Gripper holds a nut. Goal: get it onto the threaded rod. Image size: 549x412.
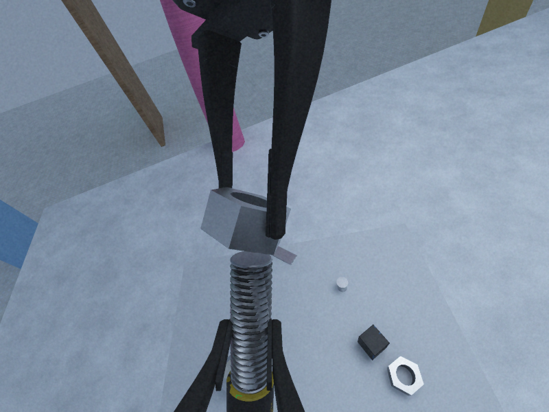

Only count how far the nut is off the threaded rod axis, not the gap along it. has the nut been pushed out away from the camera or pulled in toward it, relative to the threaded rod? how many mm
pulled in toward the camera, 2.0 mm

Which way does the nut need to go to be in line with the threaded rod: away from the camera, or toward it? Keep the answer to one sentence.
It needs to go away from the camera.

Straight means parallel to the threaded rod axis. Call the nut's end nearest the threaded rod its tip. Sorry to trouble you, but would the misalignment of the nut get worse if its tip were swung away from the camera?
Yes

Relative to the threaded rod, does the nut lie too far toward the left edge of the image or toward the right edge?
It lies too far toward the left edge.

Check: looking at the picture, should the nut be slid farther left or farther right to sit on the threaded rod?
Farther right

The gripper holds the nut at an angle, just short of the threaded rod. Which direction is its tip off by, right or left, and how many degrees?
Left, 15.7 degrees

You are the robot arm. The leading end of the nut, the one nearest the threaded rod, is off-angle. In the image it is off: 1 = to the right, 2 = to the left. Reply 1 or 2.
2
